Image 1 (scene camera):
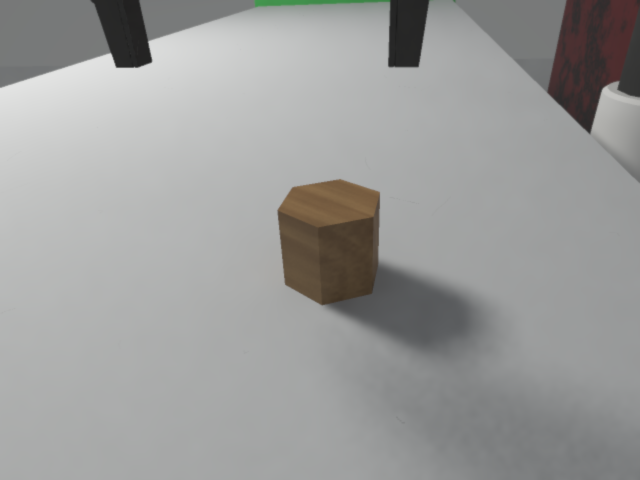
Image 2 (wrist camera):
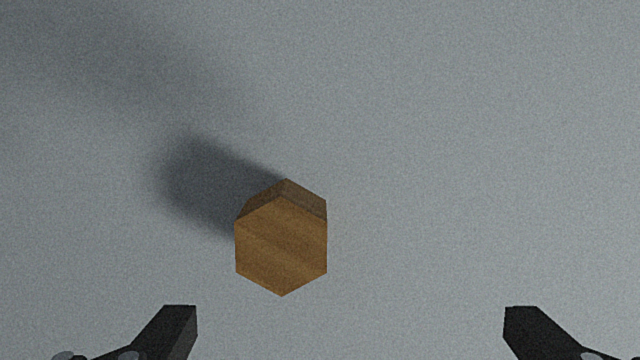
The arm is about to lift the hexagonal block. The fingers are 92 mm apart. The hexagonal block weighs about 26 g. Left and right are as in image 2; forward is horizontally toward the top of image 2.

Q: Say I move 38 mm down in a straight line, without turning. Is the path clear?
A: Yes
